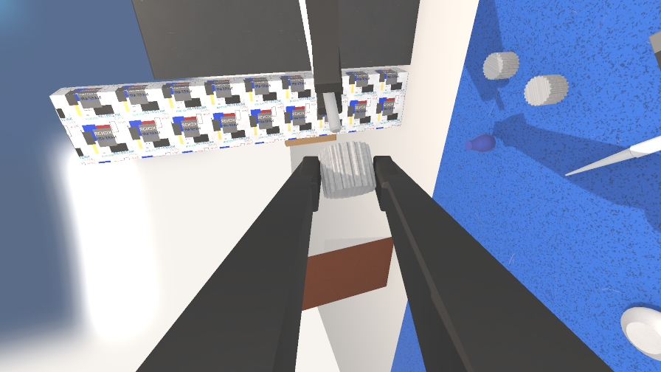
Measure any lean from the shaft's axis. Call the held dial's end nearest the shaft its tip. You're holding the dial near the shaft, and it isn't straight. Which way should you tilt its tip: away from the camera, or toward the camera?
away
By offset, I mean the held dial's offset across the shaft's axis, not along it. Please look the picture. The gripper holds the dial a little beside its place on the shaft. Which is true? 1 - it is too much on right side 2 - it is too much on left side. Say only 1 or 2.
1
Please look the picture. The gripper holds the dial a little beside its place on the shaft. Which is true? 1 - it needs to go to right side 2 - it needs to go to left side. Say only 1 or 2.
2
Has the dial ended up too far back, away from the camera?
No
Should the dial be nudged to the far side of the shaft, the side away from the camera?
Yes
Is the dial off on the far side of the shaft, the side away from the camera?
No
